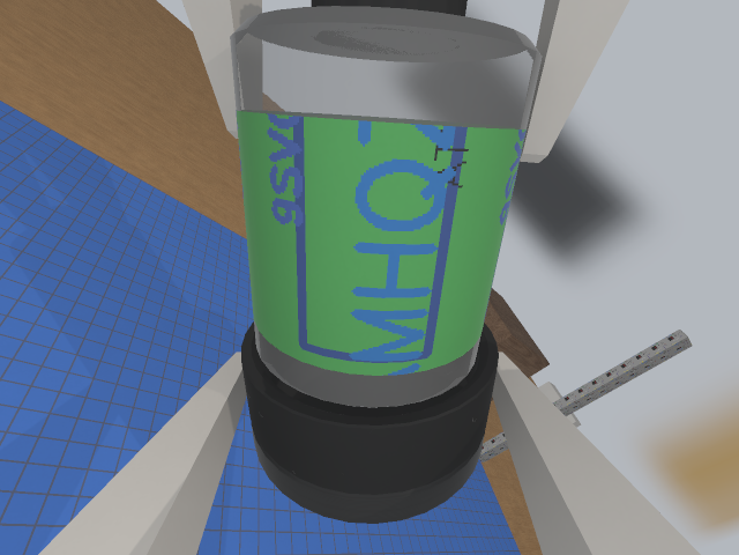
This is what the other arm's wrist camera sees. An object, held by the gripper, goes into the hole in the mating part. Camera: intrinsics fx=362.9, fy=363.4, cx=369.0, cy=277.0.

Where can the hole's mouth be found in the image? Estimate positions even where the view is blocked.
(370, 330)
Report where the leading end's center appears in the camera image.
(366, 334)
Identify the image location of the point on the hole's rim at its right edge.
(476, 332)
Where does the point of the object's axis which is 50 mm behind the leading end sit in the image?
(381, 109)
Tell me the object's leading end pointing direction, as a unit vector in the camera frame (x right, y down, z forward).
[-0.06, 0.91, 0.41]
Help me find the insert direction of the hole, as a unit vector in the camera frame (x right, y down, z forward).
[-0.01, 0.91, 0.41]
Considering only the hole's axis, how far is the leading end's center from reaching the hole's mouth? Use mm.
4.6 mm
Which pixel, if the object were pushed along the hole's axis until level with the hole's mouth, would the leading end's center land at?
(366, 350)
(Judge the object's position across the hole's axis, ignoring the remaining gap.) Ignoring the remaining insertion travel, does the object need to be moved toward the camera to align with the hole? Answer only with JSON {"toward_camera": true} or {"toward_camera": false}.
{"toward_camera": false}
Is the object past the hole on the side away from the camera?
No
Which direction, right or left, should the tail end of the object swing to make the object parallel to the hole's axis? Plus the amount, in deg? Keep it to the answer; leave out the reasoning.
Left, 3 deg
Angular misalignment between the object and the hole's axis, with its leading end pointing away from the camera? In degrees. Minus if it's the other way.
+1
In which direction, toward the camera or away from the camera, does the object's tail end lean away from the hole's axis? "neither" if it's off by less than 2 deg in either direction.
neither
